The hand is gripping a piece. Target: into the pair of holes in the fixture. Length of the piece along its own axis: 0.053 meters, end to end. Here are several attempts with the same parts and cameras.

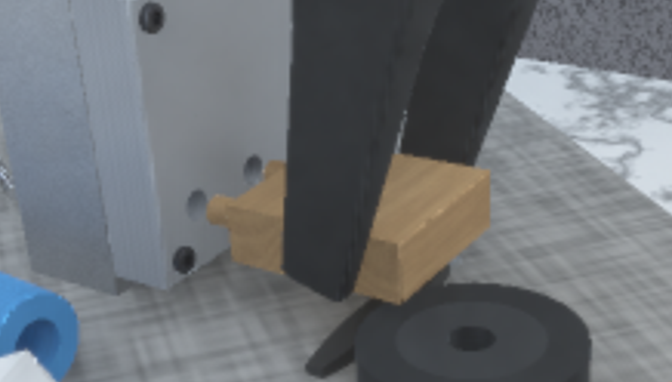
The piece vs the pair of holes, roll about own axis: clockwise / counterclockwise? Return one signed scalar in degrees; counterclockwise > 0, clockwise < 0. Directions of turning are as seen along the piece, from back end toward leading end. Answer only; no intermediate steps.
0

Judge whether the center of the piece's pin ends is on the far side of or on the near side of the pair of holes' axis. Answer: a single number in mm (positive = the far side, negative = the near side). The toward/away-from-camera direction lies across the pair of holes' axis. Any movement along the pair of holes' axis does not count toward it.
0.0

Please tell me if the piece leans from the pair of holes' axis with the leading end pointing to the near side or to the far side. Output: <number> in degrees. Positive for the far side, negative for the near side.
0

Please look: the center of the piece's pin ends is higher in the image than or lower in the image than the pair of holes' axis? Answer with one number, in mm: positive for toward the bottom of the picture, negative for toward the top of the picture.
0.0

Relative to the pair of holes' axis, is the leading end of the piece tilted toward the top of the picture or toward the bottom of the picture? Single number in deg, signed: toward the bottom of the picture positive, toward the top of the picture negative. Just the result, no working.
0

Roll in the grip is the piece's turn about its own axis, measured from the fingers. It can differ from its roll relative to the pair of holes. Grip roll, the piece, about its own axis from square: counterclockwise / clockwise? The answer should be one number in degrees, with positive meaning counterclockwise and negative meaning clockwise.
0

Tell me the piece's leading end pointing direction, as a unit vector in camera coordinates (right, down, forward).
[-0.80, -0.21, 0.56]

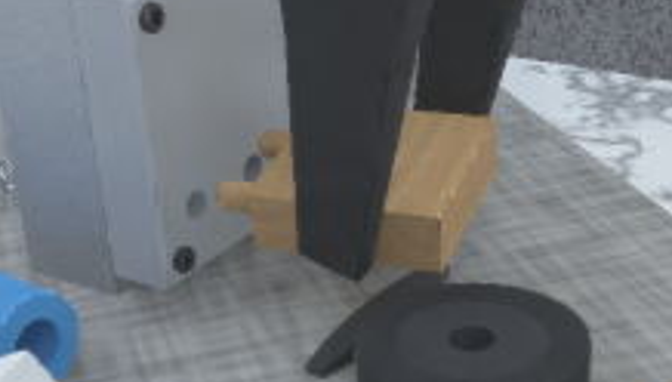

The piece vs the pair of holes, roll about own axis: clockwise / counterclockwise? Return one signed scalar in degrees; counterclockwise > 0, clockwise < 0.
10

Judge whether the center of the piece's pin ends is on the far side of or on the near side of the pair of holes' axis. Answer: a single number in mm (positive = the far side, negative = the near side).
-2.8

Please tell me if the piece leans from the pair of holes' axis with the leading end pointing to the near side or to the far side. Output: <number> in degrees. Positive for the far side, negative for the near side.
-9

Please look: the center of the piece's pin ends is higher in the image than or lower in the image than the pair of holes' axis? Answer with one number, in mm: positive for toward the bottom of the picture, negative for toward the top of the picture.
-5.0

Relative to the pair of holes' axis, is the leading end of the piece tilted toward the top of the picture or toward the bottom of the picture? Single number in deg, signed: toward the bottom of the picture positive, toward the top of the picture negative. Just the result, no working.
5

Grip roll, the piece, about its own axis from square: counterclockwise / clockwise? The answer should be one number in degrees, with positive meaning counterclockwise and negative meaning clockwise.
0

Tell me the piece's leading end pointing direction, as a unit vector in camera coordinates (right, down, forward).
[-0.89, -0.13, 0.43]

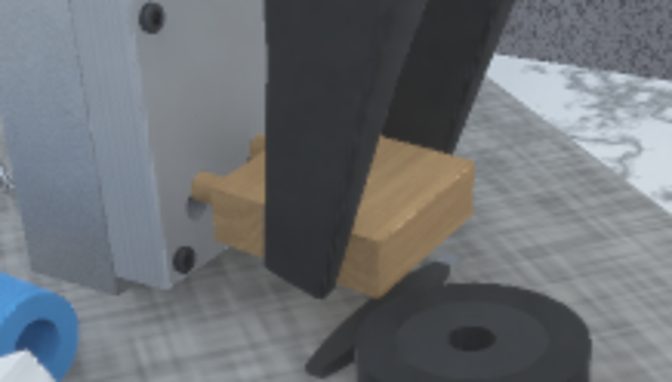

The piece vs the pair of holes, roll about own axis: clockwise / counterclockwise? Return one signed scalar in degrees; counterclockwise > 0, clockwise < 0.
3

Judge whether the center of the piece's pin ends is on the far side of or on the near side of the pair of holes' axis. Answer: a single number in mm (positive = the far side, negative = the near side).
-1.6

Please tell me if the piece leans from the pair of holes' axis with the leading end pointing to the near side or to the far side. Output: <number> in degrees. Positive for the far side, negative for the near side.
-2

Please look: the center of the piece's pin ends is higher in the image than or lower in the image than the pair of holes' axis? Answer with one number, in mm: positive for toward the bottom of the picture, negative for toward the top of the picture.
-4.9

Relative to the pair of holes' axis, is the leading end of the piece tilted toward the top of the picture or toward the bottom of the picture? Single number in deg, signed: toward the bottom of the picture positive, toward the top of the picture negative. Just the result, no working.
-5

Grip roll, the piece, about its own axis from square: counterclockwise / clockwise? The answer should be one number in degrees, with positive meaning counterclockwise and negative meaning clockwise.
-4

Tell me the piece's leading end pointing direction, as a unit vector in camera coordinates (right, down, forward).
[-0.80, -0.29, 0.53]

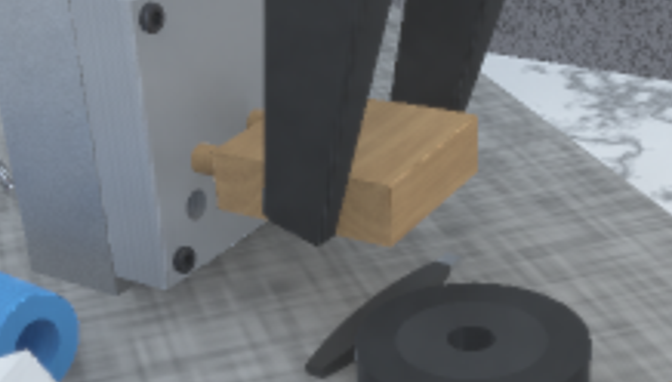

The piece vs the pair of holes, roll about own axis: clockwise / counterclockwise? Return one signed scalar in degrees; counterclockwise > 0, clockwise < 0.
0

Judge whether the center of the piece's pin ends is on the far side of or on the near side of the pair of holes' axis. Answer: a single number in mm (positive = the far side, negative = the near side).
-5.3

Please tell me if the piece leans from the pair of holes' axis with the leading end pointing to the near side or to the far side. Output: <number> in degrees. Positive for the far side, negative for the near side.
-2

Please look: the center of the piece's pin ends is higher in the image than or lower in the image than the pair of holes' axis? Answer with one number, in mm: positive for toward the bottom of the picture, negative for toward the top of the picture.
-10.6

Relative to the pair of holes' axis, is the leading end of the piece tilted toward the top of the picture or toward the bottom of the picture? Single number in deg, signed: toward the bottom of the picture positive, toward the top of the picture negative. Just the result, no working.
0

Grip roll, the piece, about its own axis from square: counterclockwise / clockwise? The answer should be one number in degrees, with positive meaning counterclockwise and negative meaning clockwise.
0

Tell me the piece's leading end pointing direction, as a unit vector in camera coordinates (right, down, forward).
[-0.82, -0.21, 0.53]

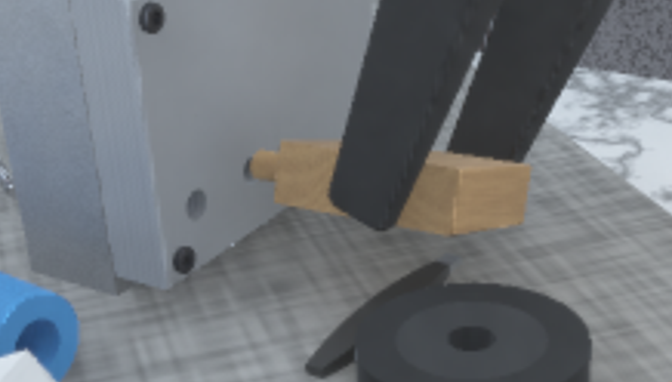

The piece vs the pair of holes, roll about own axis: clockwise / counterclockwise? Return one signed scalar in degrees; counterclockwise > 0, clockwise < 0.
-21

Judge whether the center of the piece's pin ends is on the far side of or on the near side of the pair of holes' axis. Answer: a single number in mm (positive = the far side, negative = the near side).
8.7

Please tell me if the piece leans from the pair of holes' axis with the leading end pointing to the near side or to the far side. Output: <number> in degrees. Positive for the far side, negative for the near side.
-2

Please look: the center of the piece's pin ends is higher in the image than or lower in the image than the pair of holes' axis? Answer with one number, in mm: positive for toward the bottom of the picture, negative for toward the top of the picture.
-8.0

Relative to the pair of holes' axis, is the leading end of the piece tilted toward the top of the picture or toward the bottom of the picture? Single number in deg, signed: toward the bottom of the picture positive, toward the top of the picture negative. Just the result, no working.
1

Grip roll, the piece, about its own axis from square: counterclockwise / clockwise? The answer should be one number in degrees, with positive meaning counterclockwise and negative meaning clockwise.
-1

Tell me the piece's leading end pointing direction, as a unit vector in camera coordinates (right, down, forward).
[-0.83, -0.19, 0.53]

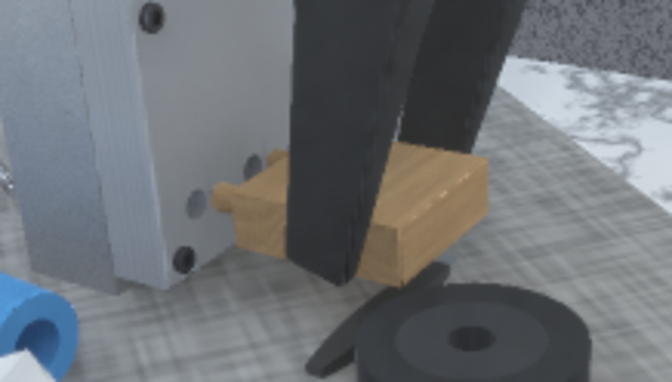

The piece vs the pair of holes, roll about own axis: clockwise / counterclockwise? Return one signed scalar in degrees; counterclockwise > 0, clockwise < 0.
0

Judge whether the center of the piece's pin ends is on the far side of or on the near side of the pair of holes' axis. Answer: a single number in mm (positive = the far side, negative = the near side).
5.7

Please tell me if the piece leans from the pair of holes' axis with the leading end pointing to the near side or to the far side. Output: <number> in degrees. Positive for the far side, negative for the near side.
0

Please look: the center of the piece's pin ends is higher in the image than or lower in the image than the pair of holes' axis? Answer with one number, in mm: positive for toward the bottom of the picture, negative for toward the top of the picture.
-2.9

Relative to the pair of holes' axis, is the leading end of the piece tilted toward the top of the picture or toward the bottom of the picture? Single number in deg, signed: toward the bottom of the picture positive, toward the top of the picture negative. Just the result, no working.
0

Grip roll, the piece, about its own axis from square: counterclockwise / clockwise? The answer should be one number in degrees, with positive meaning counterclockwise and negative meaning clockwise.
0

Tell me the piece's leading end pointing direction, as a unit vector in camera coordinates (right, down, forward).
[-0.80, -0.21, 0.56]

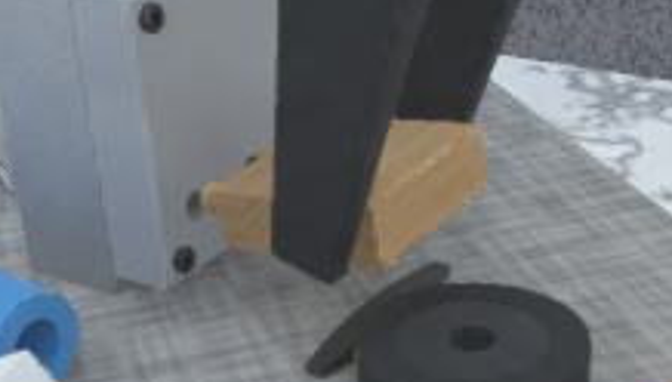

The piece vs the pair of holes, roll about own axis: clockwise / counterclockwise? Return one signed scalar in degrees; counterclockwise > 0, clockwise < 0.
5

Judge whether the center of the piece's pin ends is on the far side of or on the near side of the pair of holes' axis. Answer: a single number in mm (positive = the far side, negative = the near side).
-4.4

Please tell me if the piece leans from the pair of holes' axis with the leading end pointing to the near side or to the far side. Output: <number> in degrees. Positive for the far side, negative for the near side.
8

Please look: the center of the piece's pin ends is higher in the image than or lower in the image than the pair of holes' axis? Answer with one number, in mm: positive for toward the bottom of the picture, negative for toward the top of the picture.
-3.2

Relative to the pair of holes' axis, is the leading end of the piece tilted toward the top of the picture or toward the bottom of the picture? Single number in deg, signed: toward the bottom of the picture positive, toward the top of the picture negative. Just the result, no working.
4

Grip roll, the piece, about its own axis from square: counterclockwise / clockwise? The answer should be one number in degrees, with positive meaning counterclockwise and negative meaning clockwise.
-1

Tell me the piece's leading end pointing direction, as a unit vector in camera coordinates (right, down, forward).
[-0.73, -0.13, 0.68]

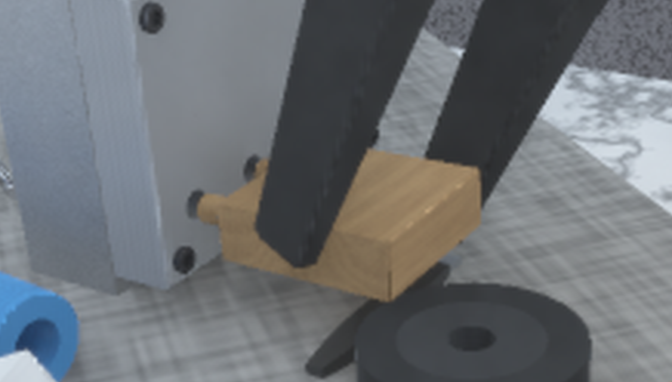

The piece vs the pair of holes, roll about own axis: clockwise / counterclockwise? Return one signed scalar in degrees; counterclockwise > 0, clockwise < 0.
0

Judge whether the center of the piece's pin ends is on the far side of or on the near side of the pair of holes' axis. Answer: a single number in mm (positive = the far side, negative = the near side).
-0.2

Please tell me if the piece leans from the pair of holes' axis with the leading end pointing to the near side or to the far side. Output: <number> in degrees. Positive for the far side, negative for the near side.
0

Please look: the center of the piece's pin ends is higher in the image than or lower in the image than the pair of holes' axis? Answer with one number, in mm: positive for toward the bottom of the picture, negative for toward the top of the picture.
0.1

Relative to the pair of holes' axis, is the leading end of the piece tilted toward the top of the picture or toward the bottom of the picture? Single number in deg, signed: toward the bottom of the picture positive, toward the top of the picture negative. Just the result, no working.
0

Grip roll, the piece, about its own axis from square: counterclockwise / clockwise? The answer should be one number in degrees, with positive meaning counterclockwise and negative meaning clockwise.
17

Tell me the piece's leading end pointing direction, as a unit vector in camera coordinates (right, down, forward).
[-0.80, -0.21, 0.56]
